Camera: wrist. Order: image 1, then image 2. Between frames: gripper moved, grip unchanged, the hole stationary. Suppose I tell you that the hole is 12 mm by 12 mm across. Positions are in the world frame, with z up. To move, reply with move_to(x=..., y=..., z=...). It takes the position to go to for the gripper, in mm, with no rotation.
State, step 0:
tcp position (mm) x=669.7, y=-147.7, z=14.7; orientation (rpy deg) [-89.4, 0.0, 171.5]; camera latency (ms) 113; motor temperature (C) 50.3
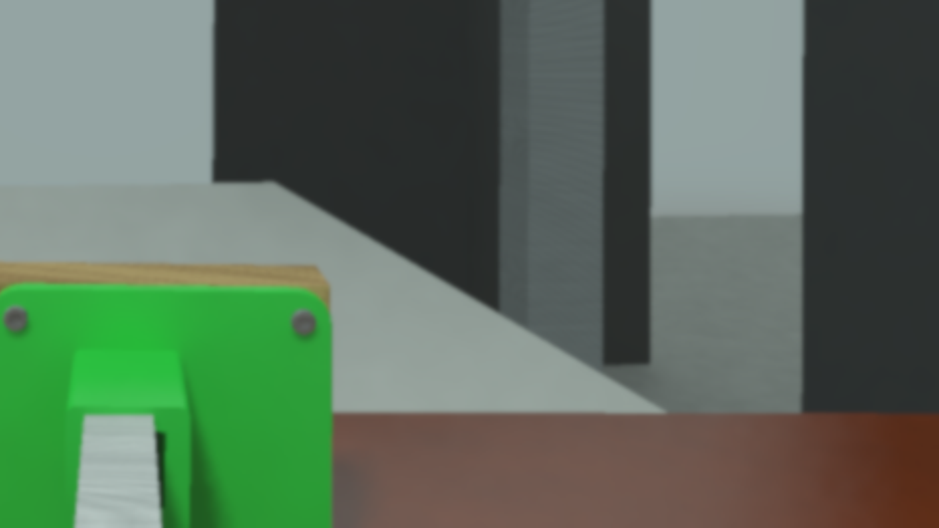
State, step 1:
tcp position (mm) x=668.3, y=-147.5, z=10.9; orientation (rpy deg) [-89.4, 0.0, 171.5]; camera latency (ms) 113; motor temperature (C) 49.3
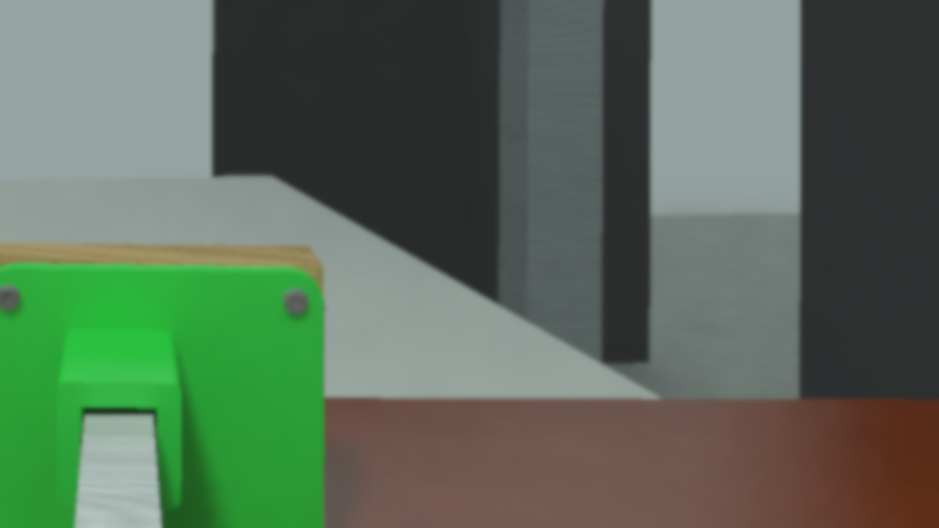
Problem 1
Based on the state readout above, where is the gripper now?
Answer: x=668.3, y=-147.5, z=10.9

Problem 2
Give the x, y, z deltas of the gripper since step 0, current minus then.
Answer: x=-1.4, y=0.2, z=-3.8
